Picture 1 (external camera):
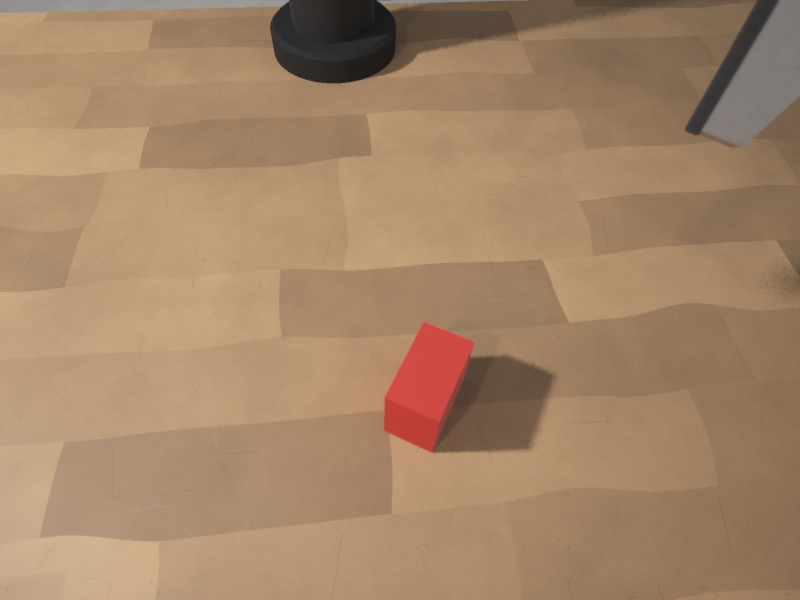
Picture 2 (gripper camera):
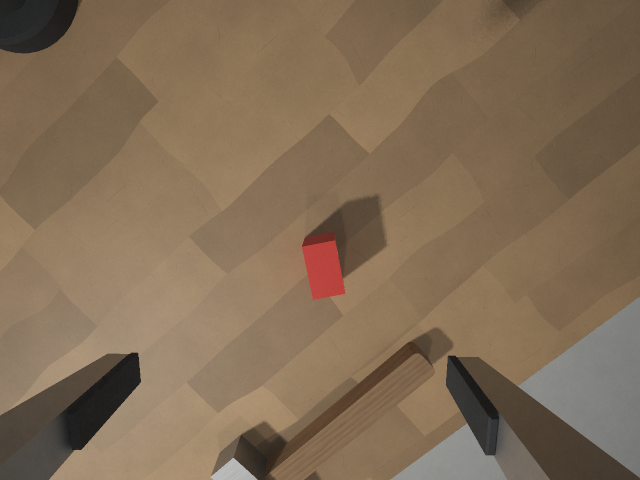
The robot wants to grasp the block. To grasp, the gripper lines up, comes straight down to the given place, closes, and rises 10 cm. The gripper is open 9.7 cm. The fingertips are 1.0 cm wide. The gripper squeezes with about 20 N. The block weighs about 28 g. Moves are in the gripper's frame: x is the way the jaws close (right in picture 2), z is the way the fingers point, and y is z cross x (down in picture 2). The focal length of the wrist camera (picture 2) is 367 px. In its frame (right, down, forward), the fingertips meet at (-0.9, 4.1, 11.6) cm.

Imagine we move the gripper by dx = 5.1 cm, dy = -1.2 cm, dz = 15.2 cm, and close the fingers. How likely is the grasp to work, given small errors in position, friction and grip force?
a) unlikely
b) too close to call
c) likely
a

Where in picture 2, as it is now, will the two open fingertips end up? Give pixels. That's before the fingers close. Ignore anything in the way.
(313, 241) and (449, 242)

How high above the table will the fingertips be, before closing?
1.9 cm
